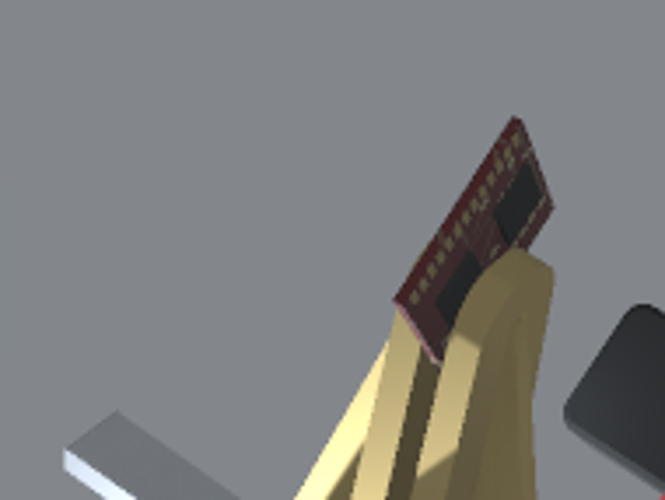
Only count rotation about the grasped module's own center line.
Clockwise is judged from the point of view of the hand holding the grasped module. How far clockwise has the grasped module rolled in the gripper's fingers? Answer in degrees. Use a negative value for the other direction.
4

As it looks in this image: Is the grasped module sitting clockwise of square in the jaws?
no
